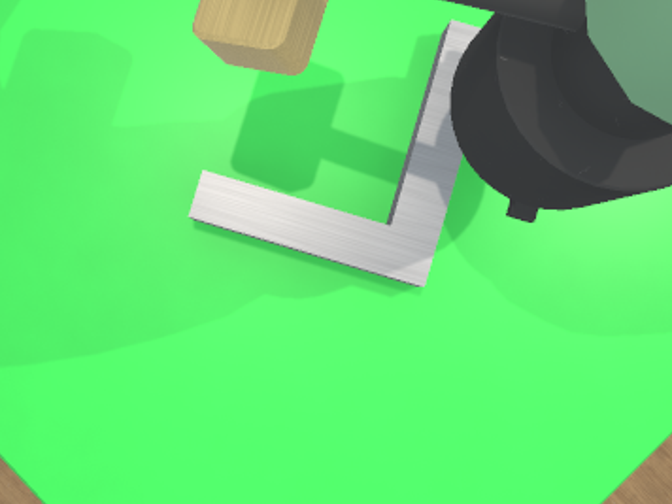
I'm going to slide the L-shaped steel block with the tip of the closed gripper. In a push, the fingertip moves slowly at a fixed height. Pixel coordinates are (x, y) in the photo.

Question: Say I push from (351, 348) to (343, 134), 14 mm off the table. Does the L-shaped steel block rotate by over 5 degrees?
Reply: Yes
